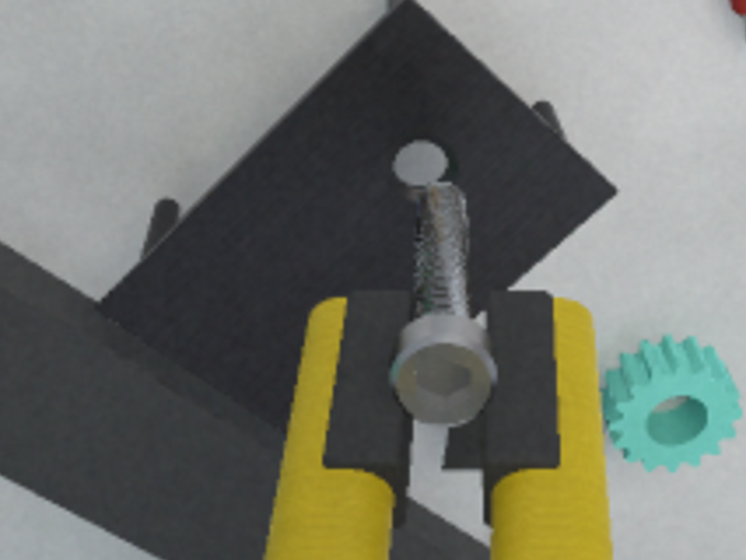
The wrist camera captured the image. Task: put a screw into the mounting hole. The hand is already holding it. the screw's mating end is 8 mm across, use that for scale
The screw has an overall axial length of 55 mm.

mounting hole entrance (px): [421, 168]
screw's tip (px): [441, 203]
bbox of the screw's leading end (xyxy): [417, 181, 465, 225]
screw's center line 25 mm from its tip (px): [442, 270]
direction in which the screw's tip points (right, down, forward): [-0.06, -0.39, 0.92]
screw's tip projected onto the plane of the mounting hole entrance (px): [437, 182]
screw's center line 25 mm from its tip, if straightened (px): [456, 288]

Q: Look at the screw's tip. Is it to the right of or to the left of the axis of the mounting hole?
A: right

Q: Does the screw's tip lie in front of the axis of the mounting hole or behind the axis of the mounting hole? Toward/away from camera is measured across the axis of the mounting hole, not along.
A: behind

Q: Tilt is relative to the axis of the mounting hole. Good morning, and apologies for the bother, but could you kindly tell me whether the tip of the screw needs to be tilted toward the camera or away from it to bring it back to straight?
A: Toward

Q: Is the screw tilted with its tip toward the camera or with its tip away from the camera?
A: It's tilted 7° with its tip away from the camera.

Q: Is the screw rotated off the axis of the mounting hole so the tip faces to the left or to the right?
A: right

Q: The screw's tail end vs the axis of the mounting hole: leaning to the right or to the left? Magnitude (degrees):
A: 3° left
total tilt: 8°
